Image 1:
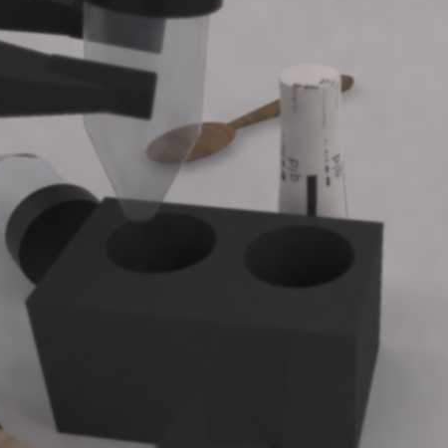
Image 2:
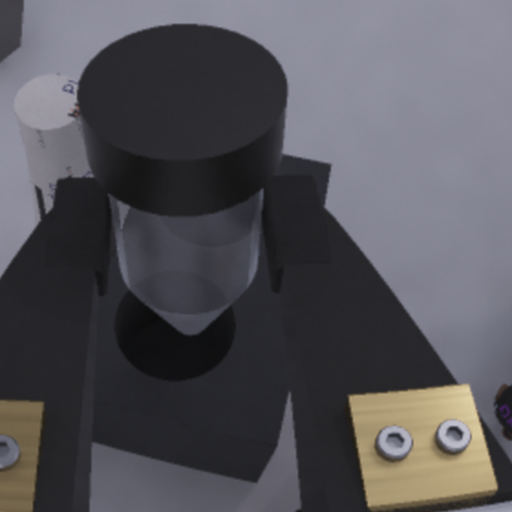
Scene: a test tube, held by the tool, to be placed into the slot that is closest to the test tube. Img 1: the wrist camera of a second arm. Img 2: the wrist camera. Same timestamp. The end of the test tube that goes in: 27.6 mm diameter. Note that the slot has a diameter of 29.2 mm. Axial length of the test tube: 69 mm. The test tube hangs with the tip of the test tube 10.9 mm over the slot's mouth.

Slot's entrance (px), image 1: [161, 241]
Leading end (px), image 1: [139, 214]
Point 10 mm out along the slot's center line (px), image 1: [157, 209]
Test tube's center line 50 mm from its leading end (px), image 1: [147, 23]
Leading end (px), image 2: [190, 322]
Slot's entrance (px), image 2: [174, 324]
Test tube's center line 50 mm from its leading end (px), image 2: [185, 169]
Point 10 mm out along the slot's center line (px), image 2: [175, 307]
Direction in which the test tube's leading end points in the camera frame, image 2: [0.04, 0.74, 0.67]
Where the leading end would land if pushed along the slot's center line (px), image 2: [189, 339]
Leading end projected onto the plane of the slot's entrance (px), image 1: [144, 249]
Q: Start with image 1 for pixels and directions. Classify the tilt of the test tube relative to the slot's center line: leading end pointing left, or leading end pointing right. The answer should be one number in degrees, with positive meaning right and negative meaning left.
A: -8.9
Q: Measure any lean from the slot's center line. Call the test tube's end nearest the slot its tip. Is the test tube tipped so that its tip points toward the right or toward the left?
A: Its tip points toward the left.
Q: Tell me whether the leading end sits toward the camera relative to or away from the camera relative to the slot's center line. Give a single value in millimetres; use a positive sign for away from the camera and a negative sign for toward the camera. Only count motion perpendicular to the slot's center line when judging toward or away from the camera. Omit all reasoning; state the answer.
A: -2.9
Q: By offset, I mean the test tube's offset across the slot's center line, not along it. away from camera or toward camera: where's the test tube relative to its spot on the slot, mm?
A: toward camera, 2.9 mm
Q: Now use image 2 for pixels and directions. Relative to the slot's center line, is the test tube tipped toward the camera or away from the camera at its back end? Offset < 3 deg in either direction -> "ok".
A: Away
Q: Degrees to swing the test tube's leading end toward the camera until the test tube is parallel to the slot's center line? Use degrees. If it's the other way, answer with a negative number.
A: -8.7
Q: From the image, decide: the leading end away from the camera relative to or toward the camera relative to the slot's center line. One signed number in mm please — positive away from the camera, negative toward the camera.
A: -4.0
